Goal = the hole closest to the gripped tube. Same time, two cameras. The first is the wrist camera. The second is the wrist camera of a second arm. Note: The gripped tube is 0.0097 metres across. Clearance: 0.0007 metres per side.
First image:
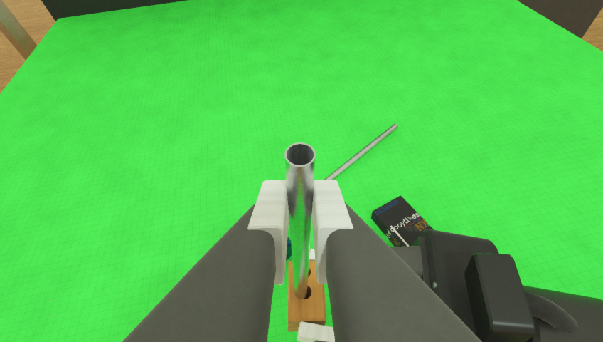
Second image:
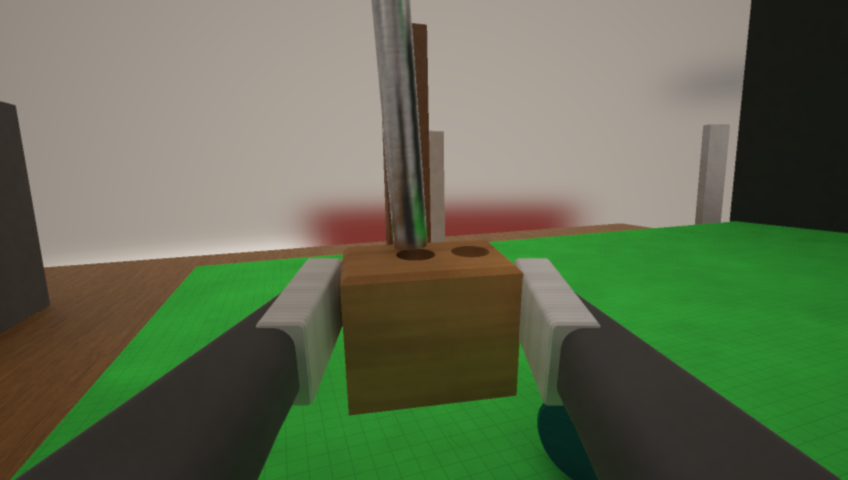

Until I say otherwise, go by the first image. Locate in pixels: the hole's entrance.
[304, 291]
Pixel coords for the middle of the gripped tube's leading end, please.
[300, 292]
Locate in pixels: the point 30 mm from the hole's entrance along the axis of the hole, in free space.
[306, 278]
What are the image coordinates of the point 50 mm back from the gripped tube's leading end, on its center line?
[300, 272]
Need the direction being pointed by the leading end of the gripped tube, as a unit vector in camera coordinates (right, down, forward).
[-0.01, 0.59, 0.81]
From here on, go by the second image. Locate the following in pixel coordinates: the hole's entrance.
[415, 254]
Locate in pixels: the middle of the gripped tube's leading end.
[410, 245]
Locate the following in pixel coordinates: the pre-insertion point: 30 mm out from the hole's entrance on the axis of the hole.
[414, 144]
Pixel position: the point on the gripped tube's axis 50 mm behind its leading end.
[395, 56]
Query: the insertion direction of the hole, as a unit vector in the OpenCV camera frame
[0.01, 0.96, 0.26]
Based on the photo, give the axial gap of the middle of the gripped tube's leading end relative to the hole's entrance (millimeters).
1.8 mm
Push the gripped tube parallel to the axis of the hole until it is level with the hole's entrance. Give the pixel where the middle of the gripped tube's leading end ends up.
[410, 251]
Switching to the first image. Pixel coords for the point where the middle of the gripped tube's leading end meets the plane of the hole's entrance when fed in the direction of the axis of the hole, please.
[300, 293]
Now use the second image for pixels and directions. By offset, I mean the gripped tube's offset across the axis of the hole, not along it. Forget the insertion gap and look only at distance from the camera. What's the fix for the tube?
Move it toward the camera.
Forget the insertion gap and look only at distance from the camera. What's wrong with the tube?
Too far from the camera.
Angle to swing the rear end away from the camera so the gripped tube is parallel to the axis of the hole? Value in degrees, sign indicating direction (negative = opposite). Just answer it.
-1.9
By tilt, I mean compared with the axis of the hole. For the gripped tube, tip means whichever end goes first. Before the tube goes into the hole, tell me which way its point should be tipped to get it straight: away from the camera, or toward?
Away
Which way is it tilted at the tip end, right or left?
right
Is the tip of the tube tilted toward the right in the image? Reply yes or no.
yes
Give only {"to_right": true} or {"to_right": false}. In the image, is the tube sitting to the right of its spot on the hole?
{"to_right": false}
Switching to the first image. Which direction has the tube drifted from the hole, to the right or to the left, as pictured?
It has drifted to the left.
